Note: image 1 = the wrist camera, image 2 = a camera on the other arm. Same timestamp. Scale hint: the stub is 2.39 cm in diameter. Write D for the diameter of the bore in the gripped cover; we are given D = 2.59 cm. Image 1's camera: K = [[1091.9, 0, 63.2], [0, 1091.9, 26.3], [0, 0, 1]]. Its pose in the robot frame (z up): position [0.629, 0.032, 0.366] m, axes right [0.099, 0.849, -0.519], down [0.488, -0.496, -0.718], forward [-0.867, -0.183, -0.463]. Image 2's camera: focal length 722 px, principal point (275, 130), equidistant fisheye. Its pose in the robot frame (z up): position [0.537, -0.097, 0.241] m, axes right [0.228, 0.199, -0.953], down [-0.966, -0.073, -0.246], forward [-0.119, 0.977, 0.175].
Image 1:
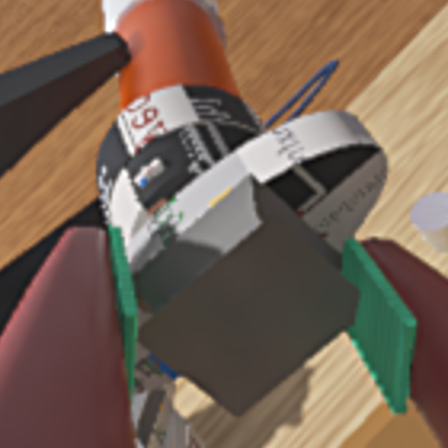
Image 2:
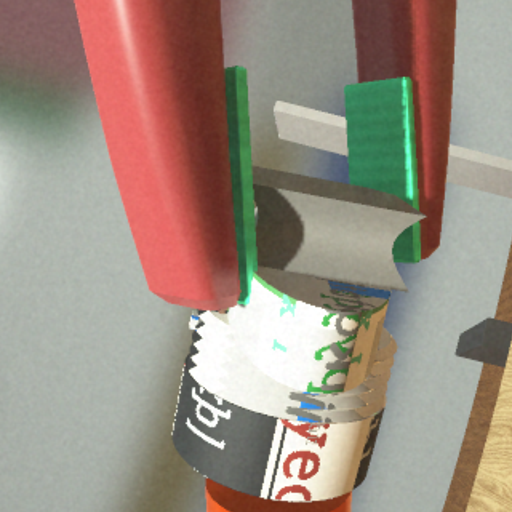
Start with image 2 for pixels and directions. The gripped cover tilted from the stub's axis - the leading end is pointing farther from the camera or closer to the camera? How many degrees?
3° closer

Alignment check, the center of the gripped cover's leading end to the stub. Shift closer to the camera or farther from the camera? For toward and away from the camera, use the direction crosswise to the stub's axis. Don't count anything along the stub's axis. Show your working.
Image 2: leading end at (270, 450), stub at (279, 481)
Image 1: leading end at (182, 162), stub at (189, 148)
Let g be the gap along the axis, d the offset away from image 2's camera, and s the offset to the right in image 2
s ≈ -1.5 mm
In image 2 it looks 5.0 mm out along the axis: 0.85 g + 0.53 d = 5.0
In image 1 it looks -1.7 mm across the axis (right is positive): 0.87 d + 0.5 s = -1.7
Solving: g = 6.6 mm, d = -1.1 mm
=> Farther

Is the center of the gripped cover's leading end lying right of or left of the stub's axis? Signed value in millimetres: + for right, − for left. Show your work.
Leading end at (270, 450), stub at (279, 481)
Gap along the axis ≈ 6.6 mm
Pushed straight on, it lands at (269, 484)
Its miss has a component of 9.2 px left
Scale that way ≈ 6.18 px/mm
Offset = 9.2 / 6.18 = 1.5 mm
=> -1.5

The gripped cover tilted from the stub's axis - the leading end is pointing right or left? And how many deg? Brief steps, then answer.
Leading end at (270, 450)
30 mm back along its center line: (309, 272)
If it were straight, that would be at (272, 271)
The difference has a component of 36.6 px right
At about 6.81 px/mm, that's 36.6 / 6.81 = 5.4 mm
Its tail end leans asin(5.4 / 30) = 10° that way, so its leading end points left
=> 10° left

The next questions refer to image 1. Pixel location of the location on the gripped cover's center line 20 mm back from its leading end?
(212, 227)

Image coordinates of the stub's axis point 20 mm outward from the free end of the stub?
(200, 199)

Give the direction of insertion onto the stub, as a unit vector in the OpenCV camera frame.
[0.02, -0.32, 0.95]

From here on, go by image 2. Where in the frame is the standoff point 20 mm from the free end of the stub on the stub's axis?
(281, 372)

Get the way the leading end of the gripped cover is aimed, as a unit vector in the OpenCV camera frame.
[-0.19, 0.98, 0.03]

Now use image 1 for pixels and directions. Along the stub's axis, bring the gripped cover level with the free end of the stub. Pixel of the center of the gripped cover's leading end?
(179, 146)

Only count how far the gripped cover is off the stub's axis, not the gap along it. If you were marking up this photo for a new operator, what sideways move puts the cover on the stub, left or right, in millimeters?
Right, 1.7 mm

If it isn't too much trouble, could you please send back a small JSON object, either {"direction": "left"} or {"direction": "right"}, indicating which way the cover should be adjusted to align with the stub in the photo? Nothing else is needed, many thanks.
{"direction": "right"}
